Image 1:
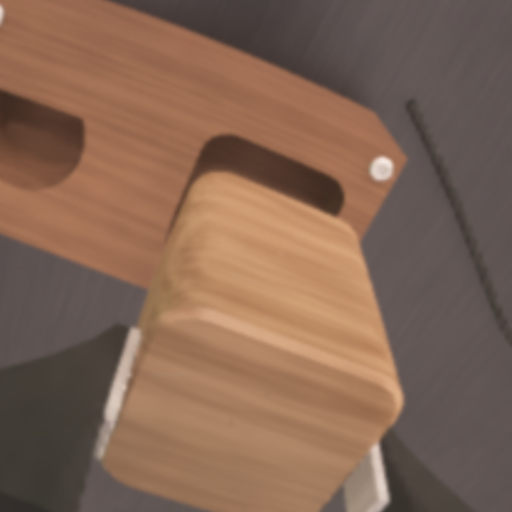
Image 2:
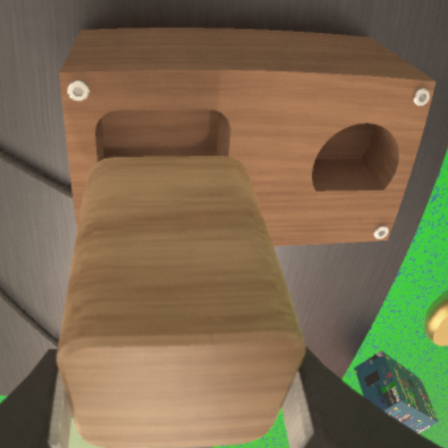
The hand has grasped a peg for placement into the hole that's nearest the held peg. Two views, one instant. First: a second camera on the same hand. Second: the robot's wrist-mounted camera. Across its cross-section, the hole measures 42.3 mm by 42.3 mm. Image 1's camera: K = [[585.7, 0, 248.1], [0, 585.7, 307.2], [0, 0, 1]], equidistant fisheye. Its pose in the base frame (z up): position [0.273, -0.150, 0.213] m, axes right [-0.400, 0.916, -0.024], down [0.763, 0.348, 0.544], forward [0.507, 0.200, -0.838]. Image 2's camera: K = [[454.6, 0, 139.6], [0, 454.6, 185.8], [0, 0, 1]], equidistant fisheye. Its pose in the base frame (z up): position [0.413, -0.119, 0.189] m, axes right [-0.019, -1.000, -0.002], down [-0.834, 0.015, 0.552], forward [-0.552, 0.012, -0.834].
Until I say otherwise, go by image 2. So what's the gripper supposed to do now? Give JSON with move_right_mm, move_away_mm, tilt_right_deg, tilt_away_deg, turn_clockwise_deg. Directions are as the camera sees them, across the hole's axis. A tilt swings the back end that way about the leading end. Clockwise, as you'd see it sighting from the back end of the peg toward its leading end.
{"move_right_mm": 0.1, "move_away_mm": 0.3, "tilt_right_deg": 0, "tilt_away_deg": 0, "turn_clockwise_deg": 0}
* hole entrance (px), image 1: (252, 220)
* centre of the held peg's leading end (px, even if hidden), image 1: (250, 269)
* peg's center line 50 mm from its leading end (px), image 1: (244, 413)
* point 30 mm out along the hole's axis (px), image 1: (250, 273)
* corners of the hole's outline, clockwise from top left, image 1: (211, 124), (354, 186), (288, 304), (157, 254)
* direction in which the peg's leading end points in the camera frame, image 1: [0.03, -0.54, 0.84]
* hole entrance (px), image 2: (163, 169)
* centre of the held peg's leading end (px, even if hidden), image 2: (166, 220)
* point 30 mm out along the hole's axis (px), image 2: (167, 227)
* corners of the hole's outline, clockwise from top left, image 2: (93, 110), (232, 109), (222, 219), (102, 221)
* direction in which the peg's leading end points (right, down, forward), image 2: [0.00, -0.55, 0.83]
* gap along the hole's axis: 28 mm
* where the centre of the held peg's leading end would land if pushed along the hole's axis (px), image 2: (162, 168)
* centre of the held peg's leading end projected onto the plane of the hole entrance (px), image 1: (252, 221)
